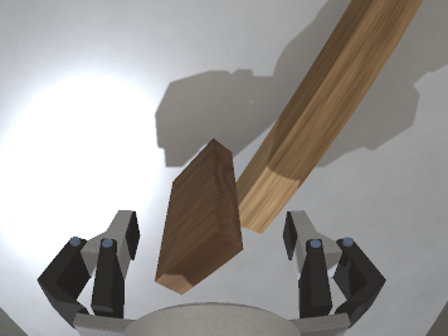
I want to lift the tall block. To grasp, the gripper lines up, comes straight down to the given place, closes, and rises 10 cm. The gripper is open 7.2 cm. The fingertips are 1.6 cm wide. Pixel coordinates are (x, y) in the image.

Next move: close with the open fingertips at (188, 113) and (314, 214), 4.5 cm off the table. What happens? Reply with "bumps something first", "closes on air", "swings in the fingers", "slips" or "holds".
closes on air
